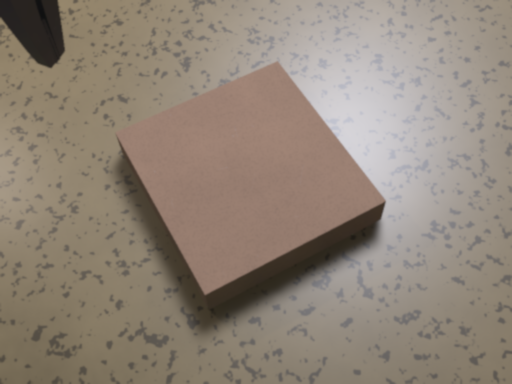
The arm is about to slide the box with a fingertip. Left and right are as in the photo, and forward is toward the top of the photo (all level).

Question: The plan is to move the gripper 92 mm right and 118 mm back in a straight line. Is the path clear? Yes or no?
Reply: Yes
